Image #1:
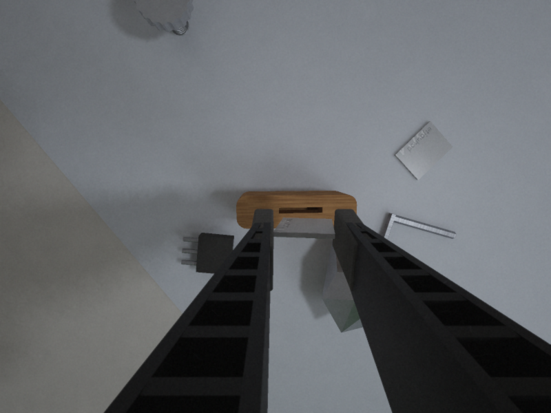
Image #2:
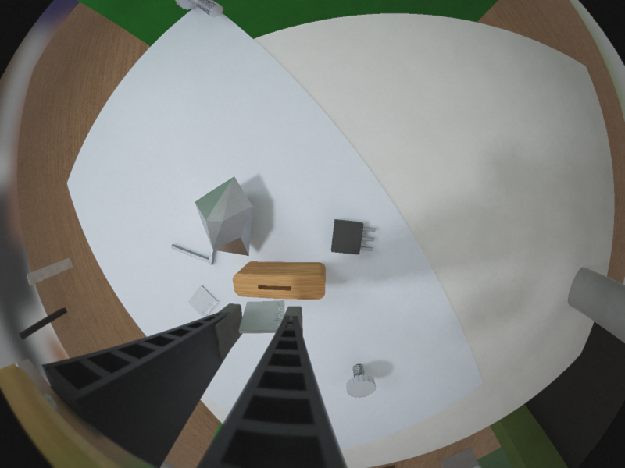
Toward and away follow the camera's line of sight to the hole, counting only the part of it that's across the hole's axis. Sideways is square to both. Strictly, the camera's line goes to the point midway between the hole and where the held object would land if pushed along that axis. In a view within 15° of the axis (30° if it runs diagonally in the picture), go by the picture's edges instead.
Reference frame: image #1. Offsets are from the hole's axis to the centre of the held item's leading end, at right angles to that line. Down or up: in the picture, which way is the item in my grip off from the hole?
down
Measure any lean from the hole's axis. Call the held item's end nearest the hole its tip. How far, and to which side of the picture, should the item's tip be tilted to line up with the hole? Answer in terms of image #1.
11° to the left
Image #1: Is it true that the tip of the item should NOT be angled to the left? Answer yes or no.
no
